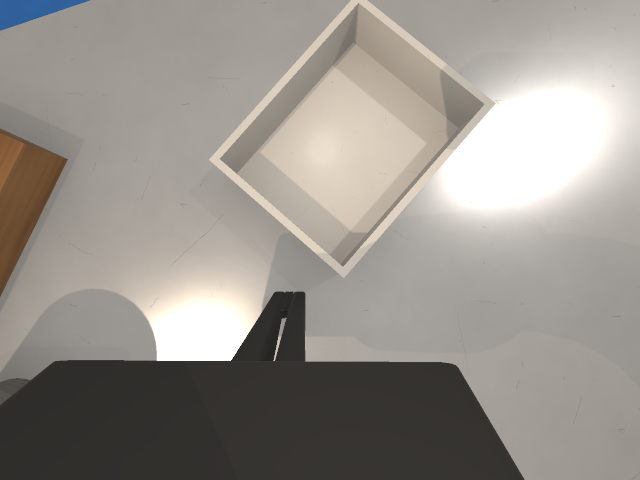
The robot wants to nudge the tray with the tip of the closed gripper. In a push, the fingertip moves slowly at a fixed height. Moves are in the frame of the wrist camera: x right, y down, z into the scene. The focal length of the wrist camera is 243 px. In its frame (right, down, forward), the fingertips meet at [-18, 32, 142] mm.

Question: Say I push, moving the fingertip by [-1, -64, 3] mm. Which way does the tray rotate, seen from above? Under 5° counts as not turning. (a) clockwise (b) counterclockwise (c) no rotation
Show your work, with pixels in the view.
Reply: The push goes from [289, 295] to [287, 186].
In the view, it goes mostly up.
The center of mass is at [347, 146].
The push's line passes left of the center of mass.
Pushing up, left of the center of mass, turns it clockwise.
Answer: a
